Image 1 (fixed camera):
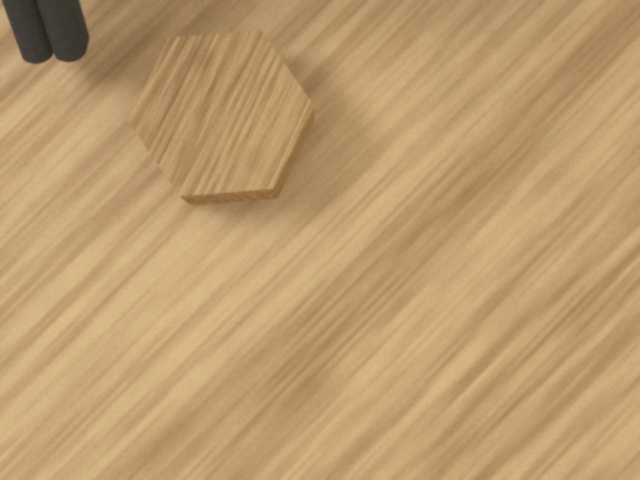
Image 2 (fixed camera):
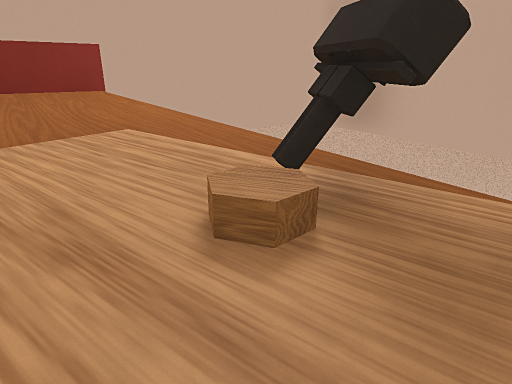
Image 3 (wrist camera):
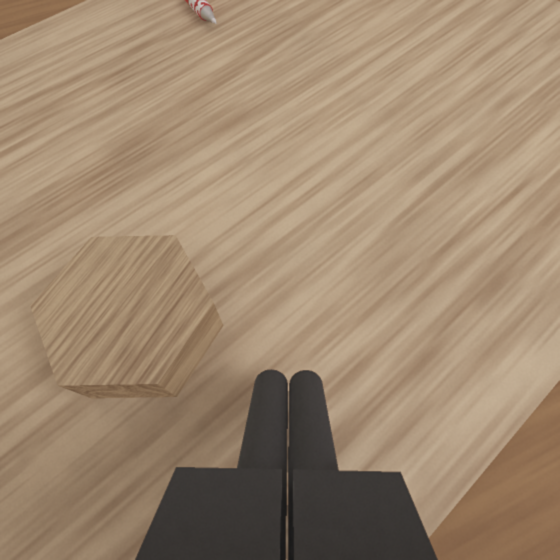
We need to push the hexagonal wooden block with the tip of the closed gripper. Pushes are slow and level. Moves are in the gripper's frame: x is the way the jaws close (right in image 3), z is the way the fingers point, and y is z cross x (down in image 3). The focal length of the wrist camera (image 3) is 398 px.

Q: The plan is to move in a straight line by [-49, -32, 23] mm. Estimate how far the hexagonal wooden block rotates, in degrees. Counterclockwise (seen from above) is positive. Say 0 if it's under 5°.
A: 29
